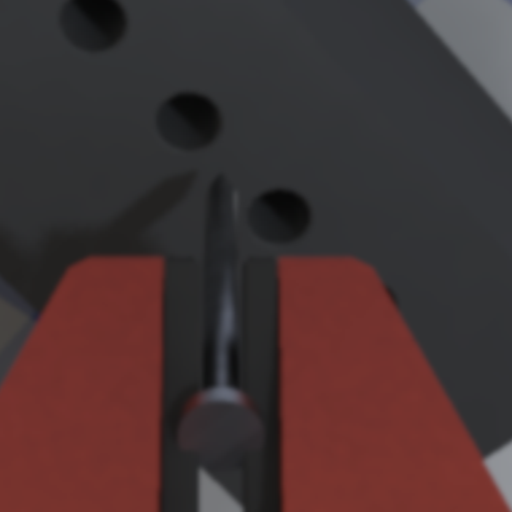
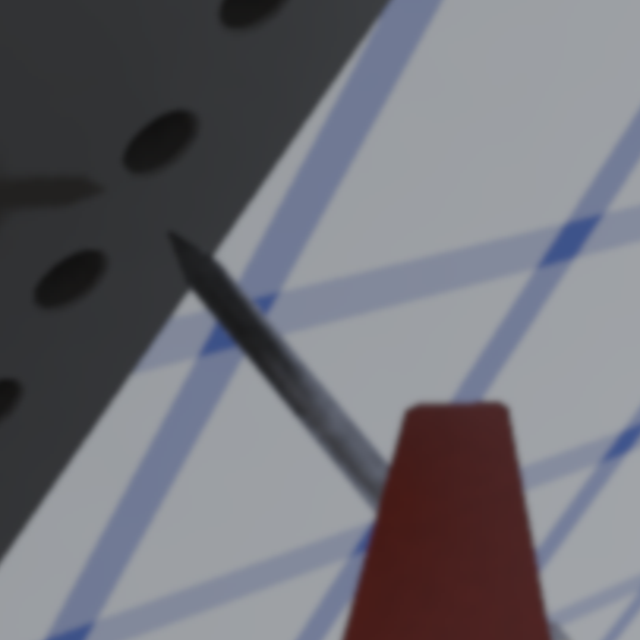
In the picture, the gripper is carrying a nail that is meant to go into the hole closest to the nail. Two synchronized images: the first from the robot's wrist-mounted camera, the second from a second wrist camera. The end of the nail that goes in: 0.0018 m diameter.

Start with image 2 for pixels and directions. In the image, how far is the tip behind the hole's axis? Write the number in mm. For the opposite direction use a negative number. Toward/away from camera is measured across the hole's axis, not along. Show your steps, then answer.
Image 2: tip at (169, 232), hole at (160, 144)
Image 1: tip at (220, 174), hole at (188, 123)
Let g be the gap along the axis, d the offset away from image 2's camera, and s the offset to the right in image 2
s ≈ -2.2 mm
In image 2 it looks 3.2 mm out along the axis: 0.86 g + 0.51 d + 0.01 s = 3.2
In image 1 it looks 2.0 mm across the axis (right is positive): 0.98 d - 0.2 s = 2.0
Solving: g = 2.8 mm, d = 1.6 mm
Answer: 1.6
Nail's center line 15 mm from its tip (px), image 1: (220, 309)
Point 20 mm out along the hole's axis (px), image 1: (182, 299)
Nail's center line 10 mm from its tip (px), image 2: (300, 390)
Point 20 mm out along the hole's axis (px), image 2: (433, 467)
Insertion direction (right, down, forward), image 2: [-0.61, -0.70, 0.36]
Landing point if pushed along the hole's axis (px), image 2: (134, 190)
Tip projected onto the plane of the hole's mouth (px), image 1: (220, 152)
